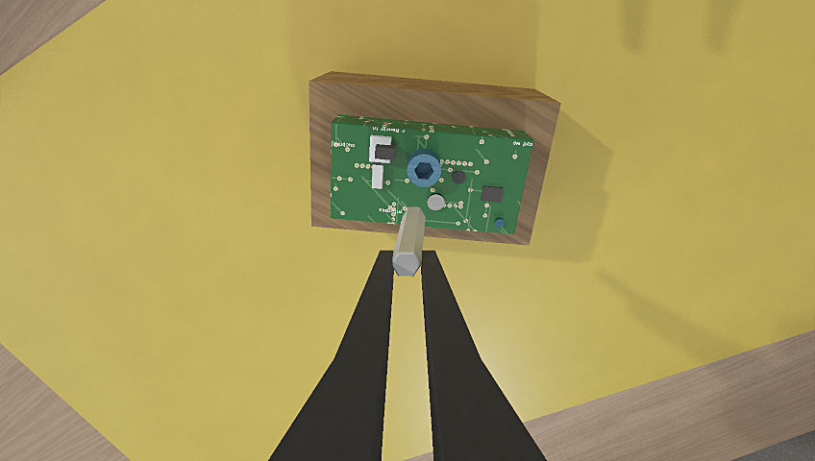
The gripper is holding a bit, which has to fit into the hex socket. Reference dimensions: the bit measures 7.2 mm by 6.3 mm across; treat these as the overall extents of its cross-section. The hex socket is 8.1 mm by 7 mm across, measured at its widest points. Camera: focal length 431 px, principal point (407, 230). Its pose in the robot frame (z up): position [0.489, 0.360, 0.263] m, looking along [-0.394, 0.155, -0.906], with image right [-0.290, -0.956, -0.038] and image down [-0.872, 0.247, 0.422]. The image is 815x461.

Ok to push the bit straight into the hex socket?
No. Tilt the bit's tail end 6° further from the camera, pivoting on its tip. Roll it 5° clockwise, as seen from its tail end. Shift the bit 3.0 mm to the right and 2.3 mm nearer to the camera. Then guide it straight in.
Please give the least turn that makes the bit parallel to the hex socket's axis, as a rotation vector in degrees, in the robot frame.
[0, -6, 0]
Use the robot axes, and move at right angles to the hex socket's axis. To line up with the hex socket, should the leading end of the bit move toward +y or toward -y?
-y
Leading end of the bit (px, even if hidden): (414, 216)
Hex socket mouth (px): (424, 170)
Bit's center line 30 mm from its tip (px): (408, 251)
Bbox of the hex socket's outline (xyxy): [414, 162, 433, 179]
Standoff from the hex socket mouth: 41.6 mm
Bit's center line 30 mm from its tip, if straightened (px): (411, 262)
